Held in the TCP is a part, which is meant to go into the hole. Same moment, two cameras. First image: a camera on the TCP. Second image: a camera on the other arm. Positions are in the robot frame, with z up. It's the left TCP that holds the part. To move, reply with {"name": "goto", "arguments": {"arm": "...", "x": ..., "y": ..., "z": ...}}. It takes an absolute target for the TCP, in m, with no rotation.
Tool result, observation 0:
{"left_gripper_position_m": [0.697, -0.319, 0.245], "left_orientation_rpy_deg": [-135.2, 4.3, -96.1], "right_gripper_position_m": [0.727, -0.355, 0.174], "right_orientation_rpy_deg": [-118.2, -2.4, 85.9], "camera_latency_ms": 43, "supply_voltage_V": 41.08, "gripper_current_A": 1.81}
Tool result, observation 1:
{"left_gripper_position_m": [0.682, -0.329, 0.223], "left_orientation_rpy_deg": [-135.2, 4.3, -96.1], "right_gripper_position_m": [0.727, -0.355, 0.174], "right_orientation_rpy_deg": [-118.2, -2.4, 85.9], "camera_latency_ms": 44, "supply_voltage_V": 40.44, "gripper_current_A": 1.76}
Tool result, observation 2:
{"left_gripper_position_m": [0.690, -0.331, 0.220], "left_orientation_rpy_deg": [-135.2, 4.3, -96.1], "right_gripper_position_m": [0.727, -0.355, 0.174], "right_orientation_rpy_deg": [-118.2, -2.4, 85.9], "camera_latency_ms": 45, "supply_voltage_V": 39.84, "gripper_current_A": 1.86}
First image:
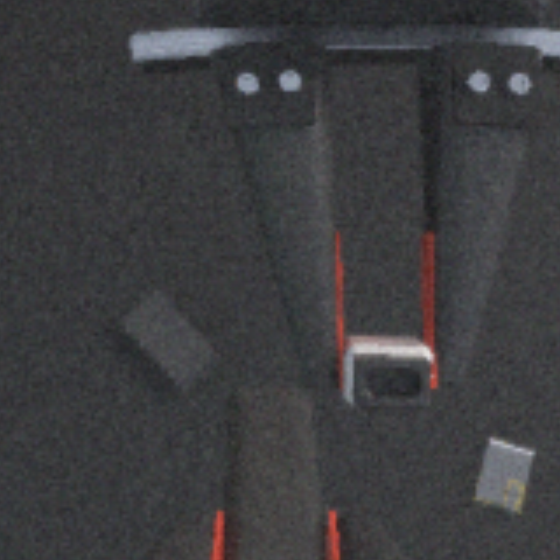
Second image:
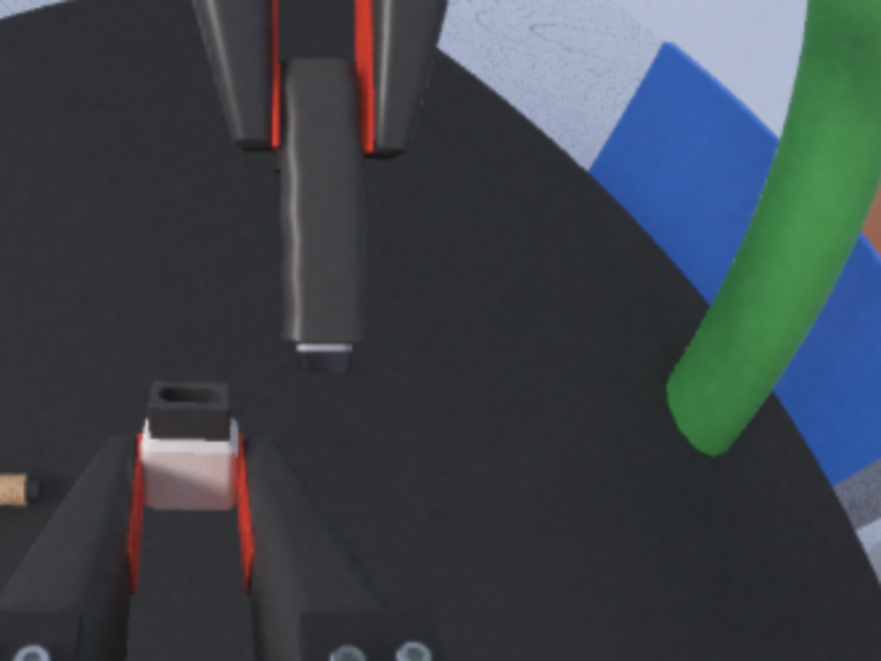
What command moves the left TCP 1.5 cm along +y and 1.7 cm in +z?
{"name": "goto", "arguments": {"arm": "left", "x": 0.690, "y": -0.316, "z": 0.237}}
